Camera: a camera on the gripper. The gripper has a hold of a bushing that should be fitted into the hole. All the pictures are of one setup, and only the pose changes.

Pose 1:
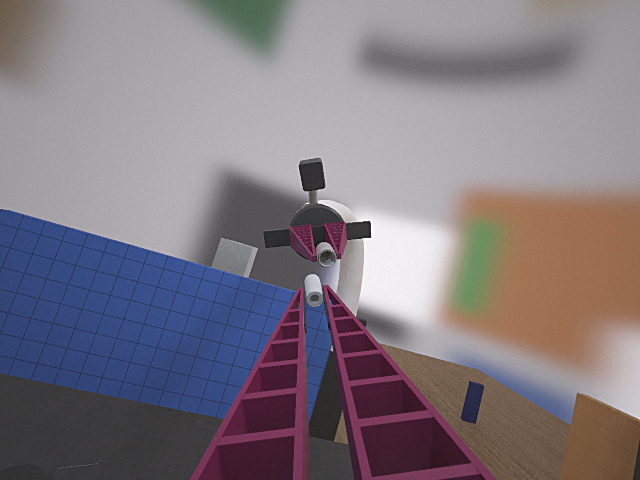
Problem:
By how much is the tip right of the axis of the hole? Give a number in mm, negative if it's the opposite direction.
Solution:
-13.1
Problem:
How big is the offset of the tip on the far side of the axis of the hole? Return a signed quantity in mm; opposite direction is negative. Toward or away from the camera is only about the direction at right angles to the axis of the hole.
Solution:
6.6

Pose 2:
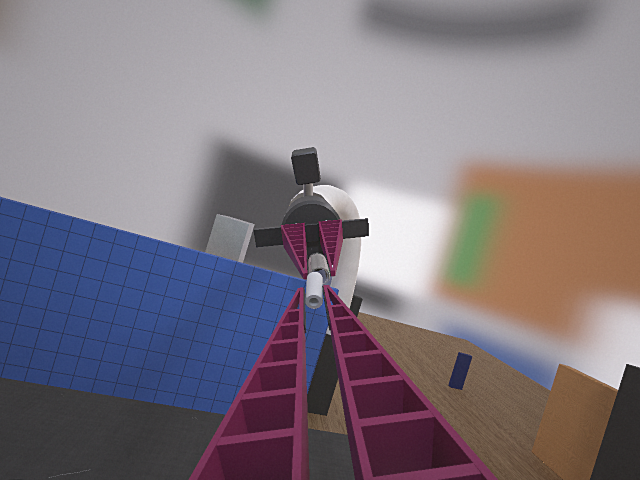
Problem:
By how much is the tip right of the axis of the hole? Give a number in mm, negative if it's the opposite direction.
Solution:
-3.3
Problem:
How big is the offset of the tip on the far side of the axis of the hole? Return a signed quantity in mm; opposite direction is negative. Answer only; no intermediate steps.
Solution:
-2.1

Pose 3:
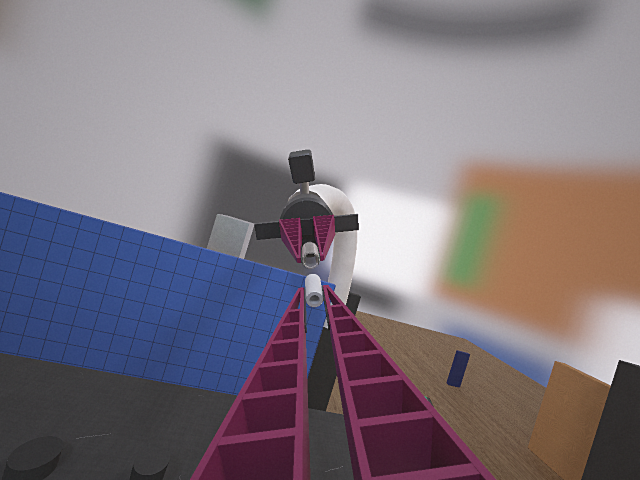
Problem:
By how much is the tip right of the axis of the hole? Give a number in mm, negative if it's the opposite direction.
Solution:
0.0
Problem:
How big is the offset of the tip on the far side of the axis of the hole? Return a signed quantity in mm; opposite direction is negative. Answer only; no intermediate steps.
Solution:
0.0

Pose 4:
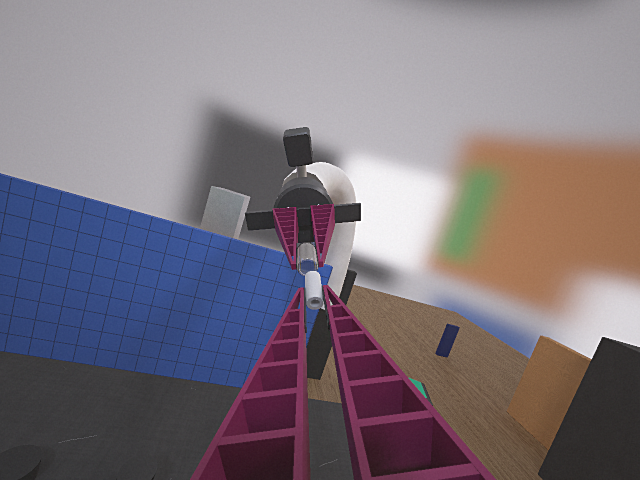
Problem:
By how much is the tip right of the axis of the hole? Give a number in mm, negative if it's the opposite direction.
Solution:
2.7
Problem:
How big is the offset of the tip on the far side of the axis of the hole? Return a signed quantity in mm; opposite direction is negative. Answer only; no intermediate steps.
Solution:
0.7

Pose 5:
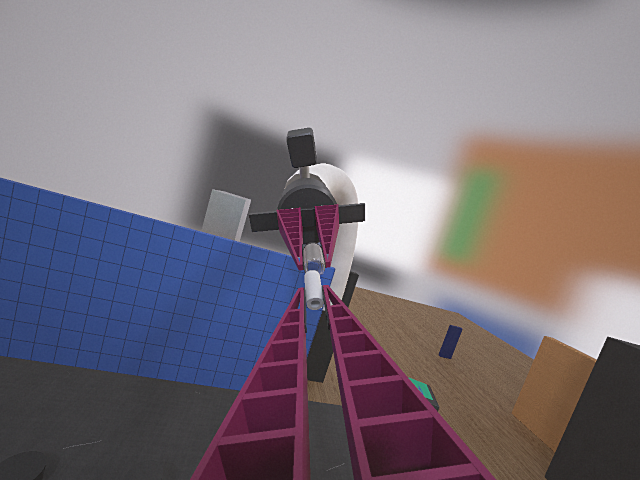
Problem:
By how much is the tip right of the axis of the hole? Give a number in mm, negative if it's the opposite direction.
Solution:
-2.2
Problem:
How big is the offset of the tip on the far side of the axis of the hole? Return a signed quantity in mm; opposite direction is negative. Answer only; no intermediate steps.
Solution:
0.7

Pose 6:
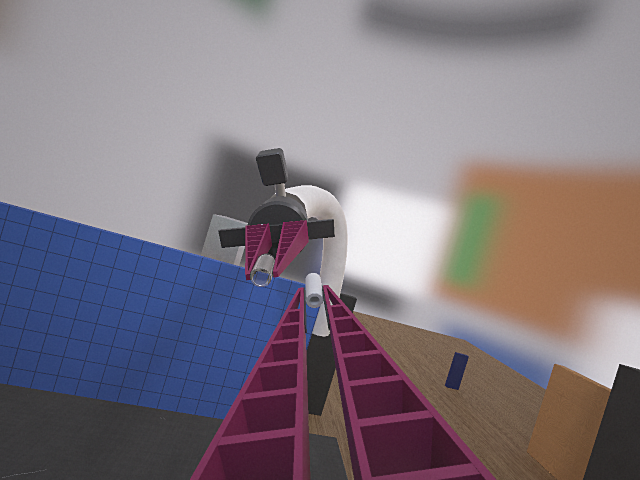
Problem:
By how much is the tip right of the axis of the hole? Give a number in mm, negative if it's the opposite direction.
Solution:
33.8
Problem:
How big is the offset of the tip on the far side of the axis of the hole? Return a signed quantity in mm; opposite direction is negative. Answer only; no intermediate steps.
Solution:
-7.3

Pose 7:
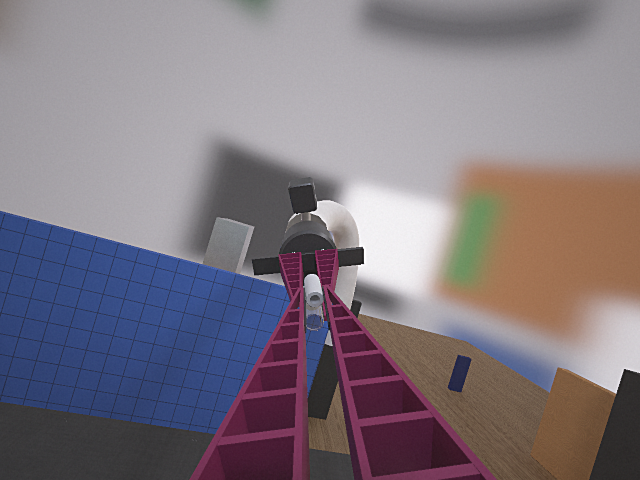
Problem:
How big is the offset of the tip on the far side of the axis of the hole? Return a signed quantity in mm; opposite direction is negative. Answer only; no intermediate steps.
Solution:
-33.7

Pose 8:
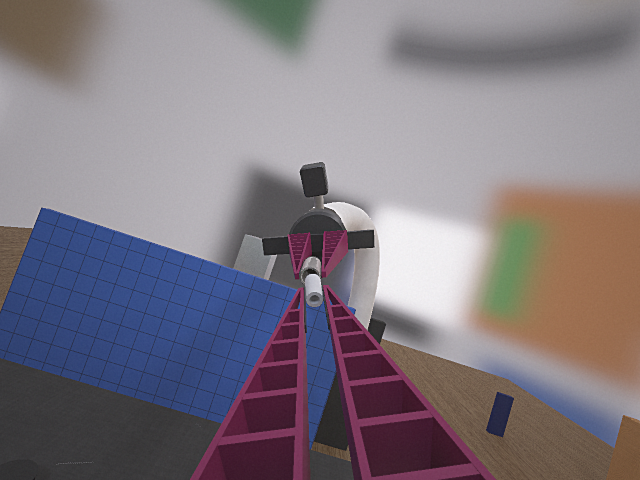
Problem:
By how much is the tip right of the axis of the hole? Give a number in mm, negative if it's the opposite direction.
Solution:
2.5
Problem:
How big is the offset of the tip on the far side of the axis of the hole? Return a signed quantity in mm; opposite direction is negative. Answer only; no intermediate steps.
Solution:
-1.1
